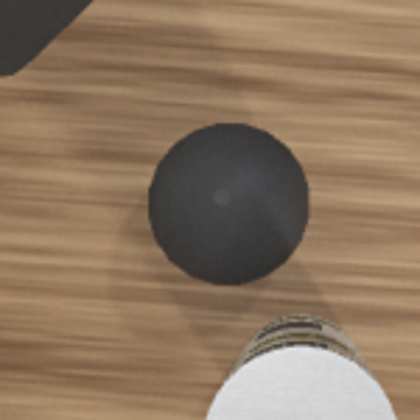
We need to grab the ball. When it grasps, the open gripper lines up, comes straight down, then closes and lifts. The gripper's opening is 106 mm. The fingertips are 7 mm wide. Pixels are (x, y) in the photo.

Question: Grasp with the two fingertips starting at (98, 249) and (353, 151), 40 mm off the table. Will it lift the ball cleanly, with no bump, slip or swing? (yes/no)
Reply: yes
